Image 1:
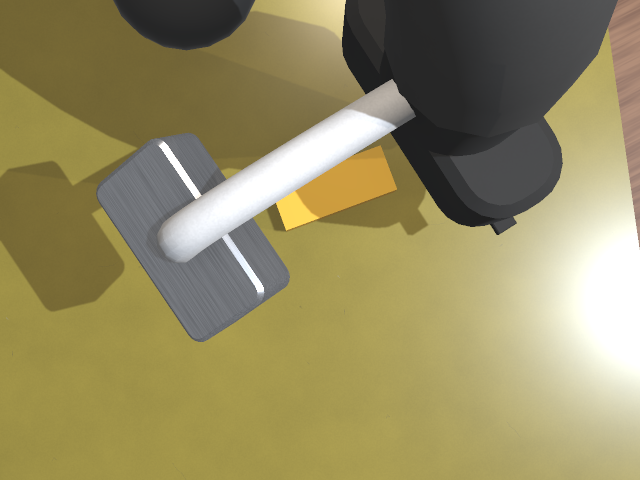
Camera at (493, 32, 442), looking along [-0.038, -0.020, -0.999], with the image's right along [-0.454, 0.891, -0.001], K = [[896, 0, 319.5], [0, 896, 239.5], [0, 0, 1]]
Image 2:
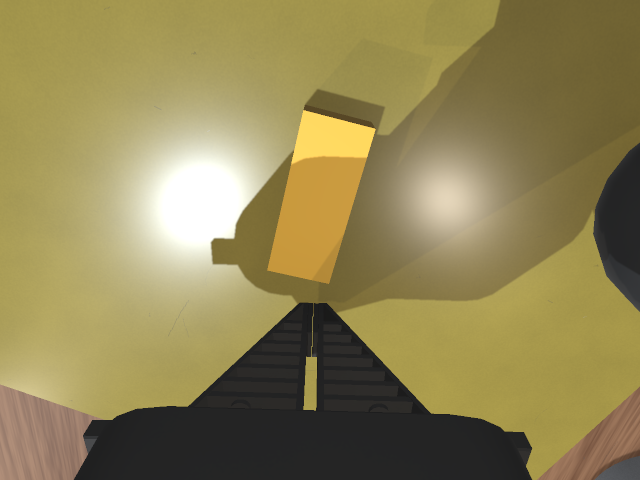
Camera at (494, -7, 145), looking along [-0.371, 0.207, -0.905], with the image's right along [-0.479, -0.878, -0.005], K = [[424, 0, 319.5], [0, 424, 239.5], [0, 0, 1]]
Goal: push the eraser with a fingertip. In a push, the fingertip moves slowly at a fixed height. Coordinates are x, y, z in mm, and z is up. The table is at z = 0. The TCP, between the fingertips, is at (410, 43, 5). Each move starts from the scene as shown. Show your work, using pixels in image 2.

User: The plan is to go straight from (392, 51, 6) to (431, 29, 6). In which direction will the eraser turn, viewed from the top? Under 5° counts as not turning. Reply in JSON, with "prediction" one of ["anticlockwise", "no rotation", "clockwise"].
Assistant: Center of mass: (317, 198)
Path: (316, 353) to (316, 258)
The line of the push goes through the center of mass.
That leaves almost no lever to turn it.
Answer: {"prediction": "no rotation"}

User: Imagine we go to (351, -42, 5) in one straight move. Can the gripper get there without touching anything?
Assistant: Path of the gripper's tip: (313, 314) to (565, 336)
Height above the table: 5 mm to 5 mm
Nothing is in the way.
Answer: Yes

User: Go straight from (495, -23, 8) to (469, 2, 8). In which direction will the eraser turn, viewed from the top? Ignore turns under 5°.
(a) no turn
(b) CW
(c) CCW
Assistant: Center of mass: (317, 198)
Path: (368, 7) to (335, 133)
The line of the push goes through the center of mass.
That leaves almost no lever to turn it.
Answer: a
